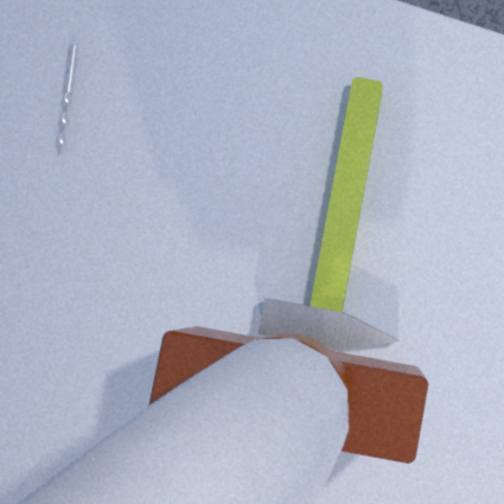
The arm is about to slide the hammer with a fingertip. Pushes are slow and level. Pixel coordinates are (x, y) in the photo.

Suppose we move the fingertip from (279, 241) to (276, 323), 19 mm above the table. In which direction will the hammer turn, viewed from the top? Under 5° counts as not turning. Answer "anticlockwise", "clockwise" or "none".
anticlockwise

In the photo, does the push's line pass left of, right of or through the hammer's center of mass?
Left of it

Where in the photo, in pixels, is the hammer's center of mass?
(321, 312)

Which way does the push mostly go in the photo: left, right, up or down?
down
